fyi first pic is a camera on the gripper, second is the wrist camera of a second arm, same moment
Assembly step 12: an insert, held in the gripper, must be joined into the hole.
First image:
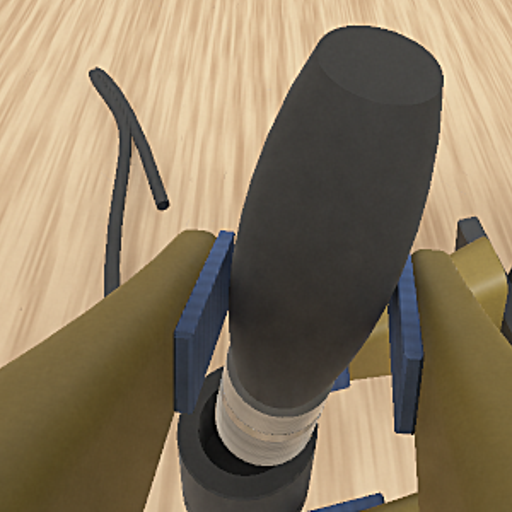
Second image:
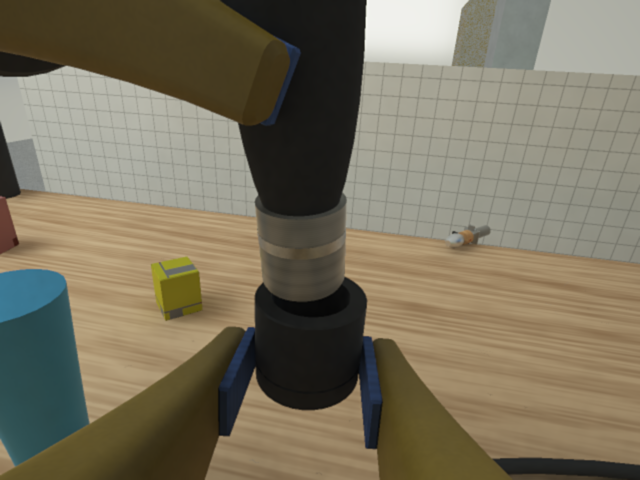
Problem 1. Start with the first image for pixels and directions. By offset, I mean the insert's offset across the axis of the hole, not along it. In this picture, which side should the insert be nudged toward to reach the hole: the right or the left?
It should be nudged toward the left.
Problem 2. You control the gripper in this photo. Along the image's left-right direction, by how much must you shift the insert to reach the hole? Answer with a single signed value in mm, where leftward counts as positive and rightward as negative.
+3 mm
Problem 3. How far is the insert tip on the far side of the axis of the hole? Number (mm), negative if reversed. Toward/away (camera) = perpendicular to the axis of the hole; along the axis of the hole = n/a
-1
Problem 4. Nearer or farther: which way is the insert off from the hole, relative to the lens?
Nearer
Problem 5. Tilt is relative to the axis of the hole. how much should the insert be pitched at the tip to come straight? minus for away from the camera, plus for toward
+2.1°
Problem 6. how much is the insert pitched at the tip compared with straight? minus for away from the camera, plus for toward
-2.1°
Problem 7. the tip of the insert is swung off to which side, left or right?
left
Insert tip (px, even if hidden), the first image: (264, 414)
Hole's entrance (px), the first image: (248, 423)
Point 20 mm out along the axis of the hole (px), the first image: (250, 369)
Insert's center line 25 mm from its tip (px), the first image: (287, 346)
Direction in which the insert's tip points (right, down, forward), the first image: [-0.21, 0.76, 0.62]
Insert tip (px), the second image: (303, 276)
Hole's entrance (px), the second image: (311, 294)
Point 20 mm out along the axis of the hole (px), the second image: (315, 219)
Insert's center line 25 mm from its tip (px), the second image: (300, 176)
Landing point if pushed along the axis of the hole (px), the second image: (302, 300)
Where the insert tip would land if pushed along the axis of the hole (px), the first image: (263, 430)
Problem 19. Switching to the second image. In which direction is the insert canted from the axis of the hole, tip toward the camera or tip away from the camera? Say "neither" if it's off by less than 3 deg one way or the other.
Away
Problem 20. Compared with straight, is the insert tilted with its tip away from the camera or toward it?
It's tilted with its tip away from the camera.
